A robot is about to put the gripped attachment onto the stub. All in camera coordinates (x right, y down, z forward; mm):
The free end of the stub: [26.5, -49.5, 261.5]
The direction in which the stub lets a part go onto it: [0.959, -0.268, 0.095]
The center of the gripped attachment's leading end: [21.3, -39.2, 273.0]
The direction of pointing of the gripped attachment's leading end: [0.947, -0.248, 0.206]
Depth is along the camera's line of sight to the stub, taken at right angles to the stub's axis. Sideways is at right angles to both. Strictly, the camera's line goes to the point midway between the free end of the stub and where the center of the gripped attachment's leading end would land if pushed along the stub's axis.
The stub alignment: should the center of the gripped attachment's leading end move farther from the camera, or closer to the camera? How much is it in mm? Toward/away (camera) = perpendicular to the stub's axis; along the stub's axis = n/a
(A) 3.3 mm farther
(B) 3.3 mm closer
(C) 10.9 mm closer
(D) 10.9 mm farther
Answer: C

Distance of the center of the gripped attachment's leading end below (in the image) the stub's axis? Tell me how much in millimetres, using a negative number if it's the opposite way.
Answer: 10.1

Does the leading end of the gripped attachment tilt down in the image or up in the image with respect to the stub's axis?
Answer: down

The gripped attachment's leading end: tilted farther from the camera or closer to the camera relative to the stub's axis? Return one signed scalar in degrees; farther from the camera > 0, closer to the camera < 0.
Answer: 6
